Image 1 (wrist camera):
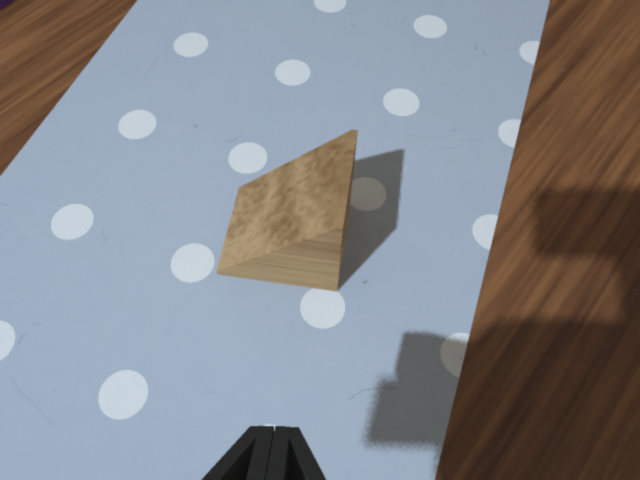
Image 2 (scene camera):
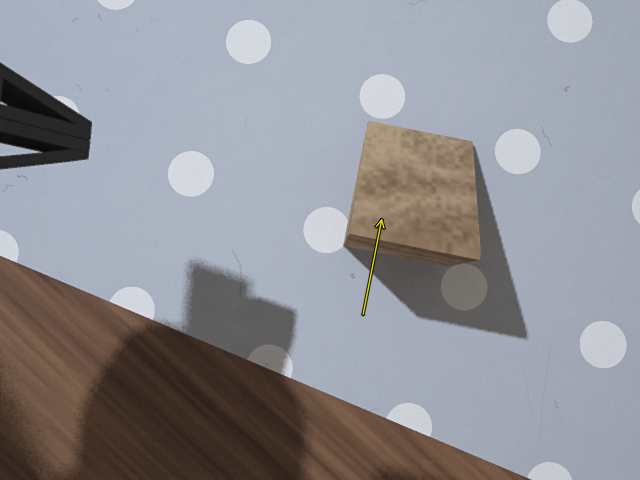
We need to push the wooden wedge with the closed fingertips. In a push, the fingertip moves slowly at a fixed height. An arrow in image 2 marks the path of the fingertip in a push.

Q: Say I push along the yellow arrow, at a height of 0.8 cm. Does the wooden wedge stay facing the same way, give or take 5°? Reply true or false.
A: false

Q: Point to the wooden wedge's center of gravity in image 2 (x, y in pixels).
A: [410, 206]
